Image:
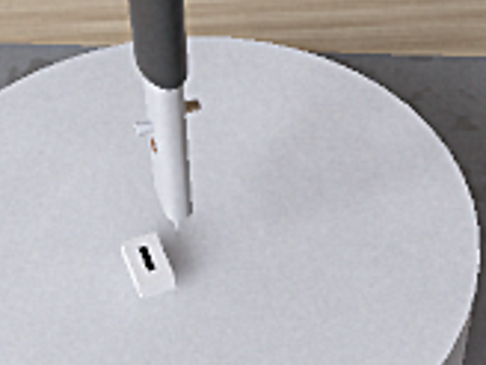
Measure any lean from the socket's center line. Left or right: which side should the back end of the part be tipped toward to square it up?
Left
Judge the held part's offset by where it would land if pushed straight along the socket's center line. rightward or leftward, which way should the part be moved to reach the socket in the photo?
leftward
